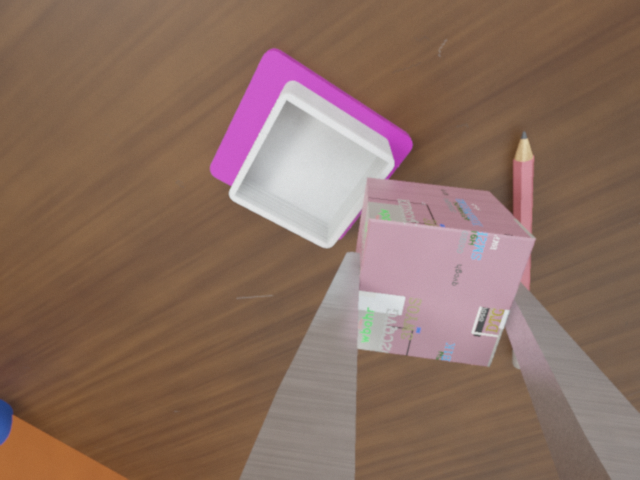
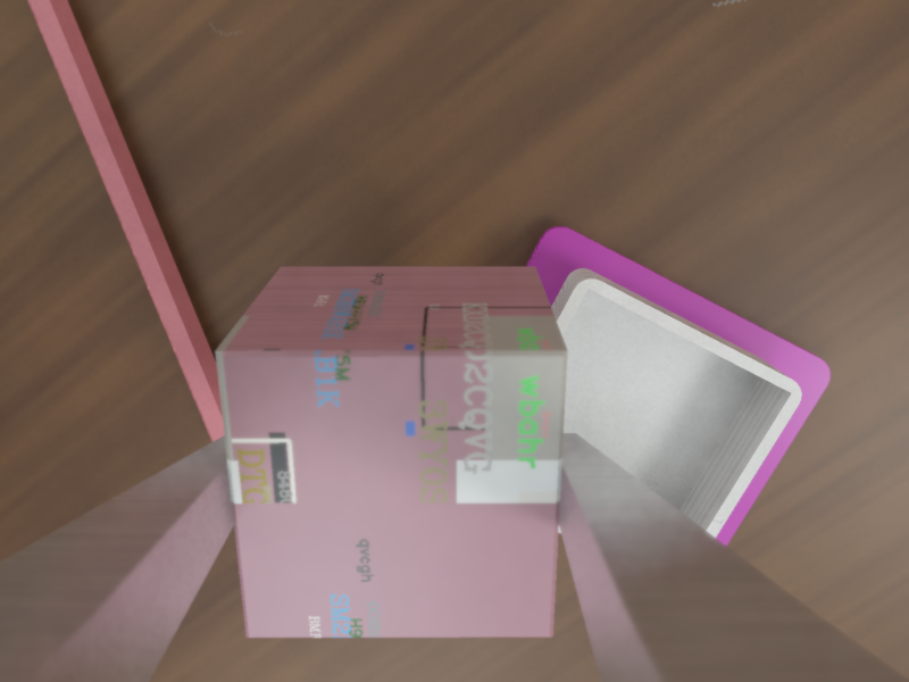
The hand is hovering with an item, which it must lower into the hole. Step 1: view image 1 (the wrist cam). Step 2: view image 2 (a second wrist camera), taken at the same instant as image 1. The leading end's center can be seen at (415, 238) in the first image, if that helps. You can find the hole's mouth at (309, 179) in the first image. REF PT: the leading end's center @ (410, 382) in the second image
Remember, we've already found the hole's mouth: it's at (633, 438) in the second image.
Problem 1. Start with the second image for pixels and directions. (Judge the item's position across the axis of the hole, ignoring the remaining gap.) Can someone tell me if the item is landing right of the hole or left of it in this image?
It's landing left of it.
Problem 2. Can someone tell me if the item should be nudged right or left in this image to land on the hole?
It should be nudged right.
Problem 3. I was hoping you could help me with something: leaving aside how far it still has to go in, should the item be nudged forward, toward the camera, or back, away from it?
back
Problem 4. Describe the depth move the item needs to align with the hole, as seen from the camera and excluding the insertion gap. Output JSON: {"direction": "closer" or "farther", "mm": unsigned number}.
{"direction": "farther", "mm": 17.8}
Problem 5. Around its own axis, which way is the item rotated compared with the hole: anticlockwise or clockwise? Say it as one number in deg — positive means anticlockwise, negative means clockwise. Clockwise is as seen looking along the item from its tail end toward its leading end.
27
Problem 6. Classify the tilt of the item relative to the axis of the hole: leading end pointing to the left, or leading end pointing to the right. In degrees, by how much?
3 degrees left
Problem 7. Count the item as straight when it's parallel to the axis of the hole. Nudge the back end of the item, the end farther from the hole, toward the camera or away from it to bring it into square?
Toward the camera
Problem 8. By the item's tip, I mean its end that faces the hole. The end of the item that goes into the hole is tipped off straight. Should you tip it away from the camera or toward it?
away
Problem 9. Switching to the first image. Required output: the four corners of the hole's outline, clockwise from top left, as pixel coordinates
(286, 99), (389, 163), (327, 244), (234, 195)
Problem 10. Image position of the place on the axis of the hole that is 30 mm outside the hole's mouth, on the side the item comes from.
(303, 219)
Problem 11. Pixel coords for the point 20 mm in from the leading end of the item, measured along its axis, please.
(423, 263)
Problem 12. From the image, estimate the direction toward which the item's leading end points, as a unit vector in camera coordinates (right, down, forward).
[0.10, -0.41, 0.91]
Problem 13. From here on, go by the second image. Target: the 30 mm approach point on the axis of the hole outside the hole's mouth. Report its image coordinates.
(661, 495)
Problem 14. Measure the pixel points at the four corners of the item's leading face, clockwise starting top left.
(284, 268), (531, 268), (524, 485), (301, 485)
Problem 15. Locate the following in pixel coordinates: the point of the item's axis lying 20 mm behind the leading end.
(404, 432)
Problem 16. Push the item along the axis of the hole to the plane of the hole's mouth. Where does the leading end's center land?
(419, 365)
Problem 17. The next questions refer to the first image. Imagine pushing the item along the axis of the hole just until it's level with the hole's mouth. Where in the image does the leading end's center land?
(410, 219)
